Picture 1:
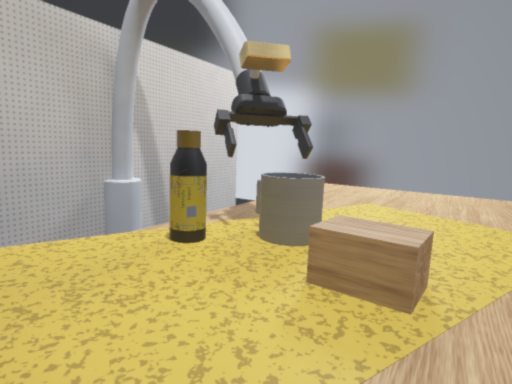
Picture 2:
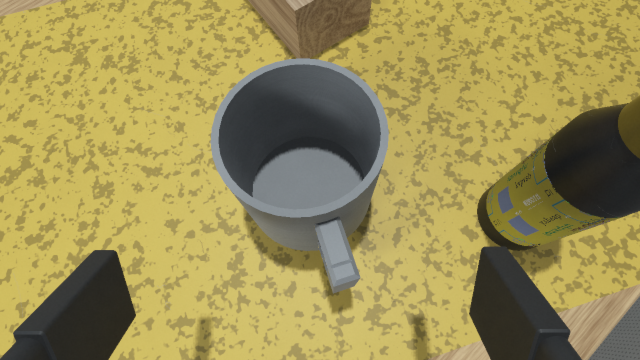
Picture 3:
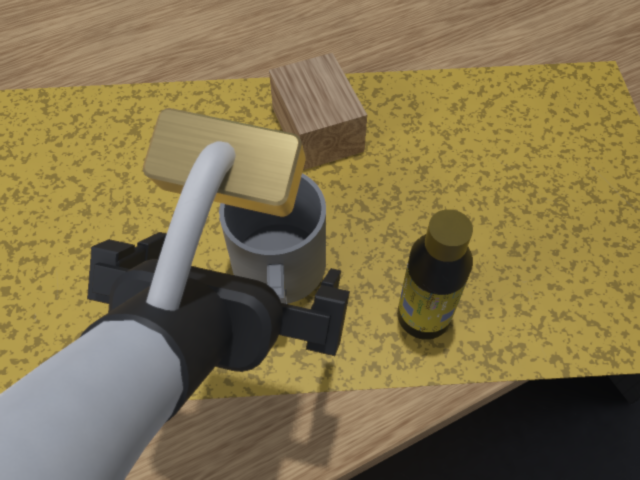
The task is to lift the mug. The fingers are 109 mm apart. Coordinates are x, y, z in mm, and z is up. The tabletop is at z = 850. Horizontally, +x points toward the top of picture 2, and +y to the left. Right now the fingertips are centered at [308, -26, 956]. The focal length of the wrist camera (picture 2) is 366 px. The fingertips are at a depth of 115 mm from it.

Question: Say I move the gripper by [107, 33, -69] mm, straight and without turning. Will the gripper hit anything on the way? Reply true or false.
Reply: true
